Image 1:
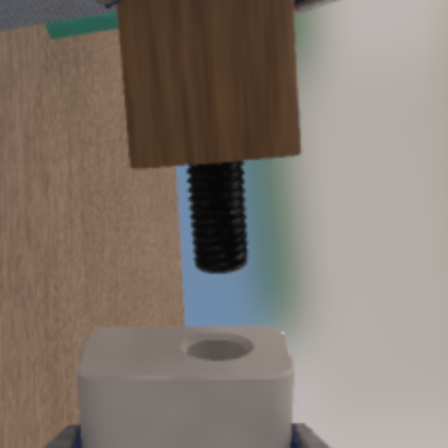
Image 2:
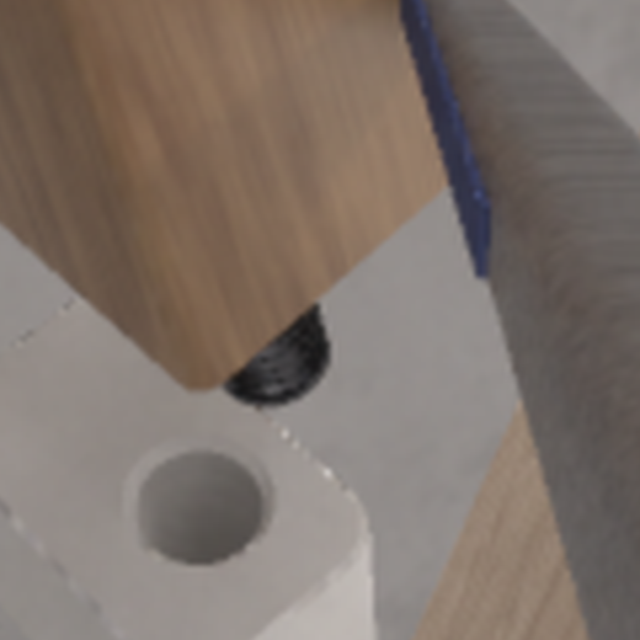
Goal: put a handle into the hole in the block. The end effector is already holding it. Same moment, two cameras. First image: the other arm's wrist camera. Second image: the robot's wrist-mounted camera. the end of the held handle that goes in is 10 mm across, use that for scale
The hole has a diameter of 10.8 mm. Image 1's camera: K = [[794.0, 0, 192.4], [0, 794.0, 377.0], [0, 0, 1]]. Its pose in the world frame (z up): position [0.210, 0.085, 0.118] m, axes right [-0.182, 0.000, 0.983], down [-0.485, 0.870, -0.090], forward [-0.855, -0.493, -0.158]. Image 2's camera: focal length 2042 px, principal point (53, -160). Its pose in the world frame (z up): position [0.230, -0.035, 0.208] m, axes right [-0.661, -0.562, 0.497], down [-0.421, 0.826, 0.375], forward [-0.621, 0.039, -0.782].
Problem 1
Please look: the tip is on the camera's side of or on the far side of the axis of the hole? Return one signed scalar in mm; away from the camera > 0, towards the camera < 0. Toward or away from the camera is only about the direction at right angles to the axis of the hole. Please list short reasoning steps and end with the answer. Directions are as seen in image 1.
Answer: Image 1: tip at (221, 263), hole at (217, 345)
Image 2: tip at (272, 359), hole at (198, 500)
Let g be the gap along the axis, d the offset away from image 1's camera, and s the offset to the right in image 1
s ≈ 0.6 mm
In image 1 it looks 14.8 mm out along the axis: 0.92 g + 0.39 d = 14.8
In image 2 it looks 7.7 mm across the axis (right is positive): 0.86 d + 0.52 s = 7.7
Solving: g = 12.4 mm, d = 8.6 mm
So: 8.6
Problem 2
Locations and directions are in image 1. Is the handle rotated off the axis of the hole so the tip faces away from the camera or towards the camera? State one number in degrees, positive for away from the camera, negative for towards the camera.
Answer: 6
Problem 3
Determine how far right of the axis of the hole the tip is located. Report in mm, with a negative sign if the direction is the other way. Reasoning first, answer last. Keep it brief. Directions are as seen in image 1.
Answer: Tip at (221, 263), hole at (217, 345)
Gap along the axis ≈ 12.4 mm
Pushed straight in, it lands at (220, 328)
Its miss has a component of 3.3 px right
Scale that way ≈ 5.51 px/mm
Offset = 3.3 / 5.51 = 0.6 mm
So: 0.6
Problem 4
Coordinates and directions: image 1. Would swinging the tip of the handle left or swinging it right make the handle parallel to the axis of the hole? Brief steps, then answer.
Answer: Tip at (221, 263)
30 mm back along its center line: (209, 90)
If it were straight, that would be at (223, 86)
The difference has a component of 13.8 px left
At about 6.16 px/mm, that's 13.8 / 6.16 = 2.2 mm
Its tail end leans asin(2.2 / 30) = 4° that way, so its tip points right
So: Left
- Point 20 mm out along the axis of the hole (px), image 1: (218, 234)
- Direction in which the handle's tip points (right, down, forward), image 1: [0.08, 0.86, 0.51]
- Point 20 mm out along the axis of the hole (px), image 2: (176, 357)
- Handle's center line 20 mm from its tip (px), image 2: (221, 204)
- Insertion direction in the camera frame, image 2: [0.13, 0.76, 0.63]
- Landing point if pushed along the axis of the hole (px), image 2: (281, 446)
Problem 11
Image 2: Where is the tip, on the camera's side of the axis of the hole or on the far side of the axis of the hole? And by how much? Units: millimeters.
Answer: 4.3 mm to the far side
